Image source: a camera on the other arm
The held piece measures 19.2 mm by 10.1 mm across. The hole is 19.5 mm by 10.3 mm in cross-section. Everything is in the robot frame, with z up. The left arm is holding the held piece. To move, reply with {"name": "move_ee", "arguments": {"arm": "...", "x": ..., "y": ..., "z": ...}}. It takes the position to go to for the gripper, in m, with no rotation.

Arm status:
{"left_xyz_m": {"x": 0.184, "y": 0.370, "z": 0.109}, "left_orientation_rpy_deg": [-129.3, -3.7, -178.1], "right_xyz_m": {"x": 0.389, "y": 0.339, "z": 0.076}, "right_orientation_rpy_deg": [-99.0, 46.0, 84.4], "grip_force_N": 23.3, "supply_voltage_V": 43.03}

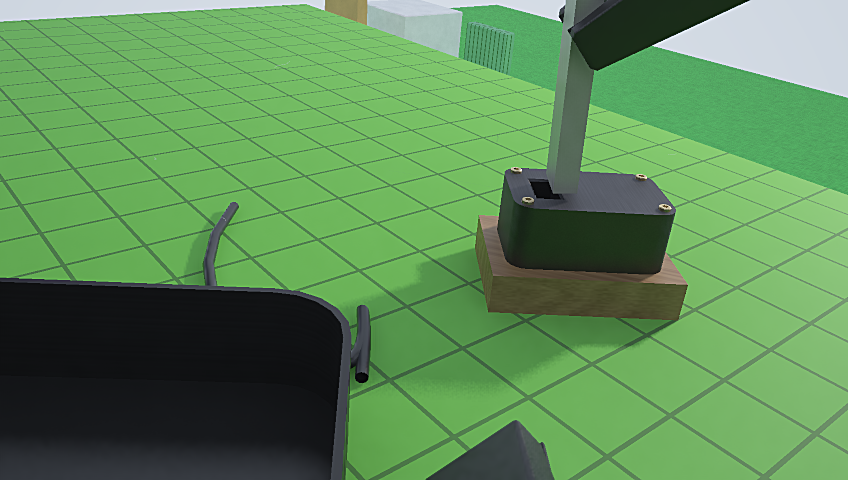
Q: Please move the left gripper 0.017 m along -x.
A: {"name": "move_ee", "arguments": {"arm": "left", "x": 0.167, "y": 0.370, "z": 0.109}}
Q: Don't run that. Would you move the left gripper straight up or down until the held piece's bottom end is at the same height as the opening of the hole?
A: {"name": "move_ee", "arguments": {"arm": "left", "x": 0.184, "y": 0.370, "z": 0.106}}
